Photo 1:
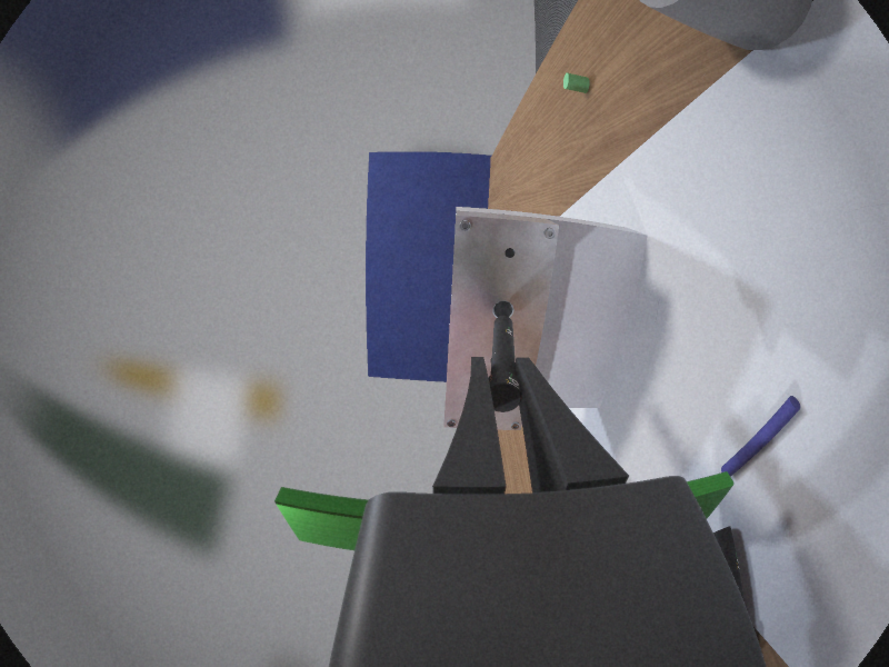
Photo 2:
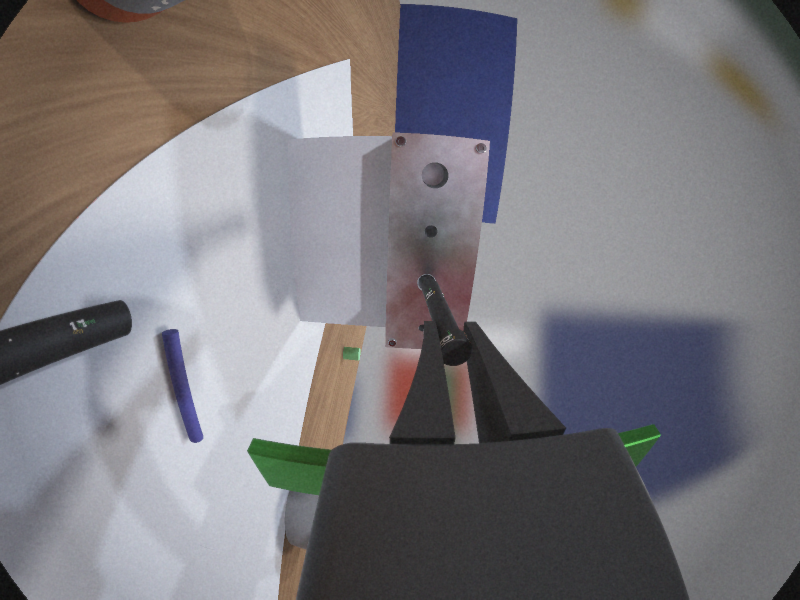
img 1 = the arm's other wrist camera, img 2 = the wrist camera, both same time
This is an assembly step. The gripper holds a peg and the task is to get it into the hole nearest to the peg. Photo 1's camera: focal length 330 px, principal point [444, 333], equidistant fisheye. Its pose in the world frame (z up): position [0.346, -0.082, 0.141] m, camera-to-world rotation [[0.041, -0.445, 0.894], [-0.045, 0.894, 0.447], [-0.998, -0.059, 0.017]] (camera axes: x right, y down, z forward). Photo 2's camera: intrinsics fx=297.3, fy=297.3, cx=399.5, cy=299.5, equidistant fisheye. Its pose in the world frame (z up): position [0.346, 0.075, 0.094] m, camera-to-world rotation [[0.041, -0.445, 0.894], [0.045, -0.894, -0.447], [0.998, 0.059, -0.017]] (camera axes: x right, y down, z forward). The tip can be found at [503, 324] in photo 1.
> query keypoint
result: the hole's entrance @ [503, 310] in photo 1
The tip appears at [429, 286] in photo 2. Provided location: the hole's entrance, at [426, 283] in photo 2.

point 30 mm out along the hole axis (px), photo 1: [509, 331]
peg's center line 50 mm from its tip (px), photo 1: [503, 369]
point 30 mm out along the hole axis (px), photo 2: [428, 302]
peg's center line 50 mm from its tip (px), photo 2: [446, 327]
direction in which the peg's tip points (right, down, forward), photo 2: [-0.08, -0.45, 0.89]
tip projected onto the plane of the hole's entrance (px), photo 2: [428, 278]
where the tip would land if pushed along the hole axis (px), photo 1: [500, 315]
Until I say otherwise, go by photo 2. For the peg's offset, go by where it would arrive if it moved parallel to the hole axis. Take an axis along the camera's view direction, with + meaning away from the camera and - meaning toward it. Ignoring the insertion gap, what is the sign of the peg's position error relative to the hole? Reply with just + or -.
-
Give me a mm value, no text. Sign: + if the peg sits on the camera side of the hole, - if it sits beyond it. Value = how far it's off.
3.1
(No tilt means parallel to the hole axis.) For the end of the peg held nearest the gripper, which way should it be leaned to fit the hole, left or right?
left
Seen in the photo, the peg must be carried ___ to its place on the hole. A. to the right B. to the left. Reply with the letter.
B
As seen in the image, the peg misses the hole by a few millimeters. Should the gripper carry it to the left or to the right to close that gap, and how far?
To the left, 1.8 mm
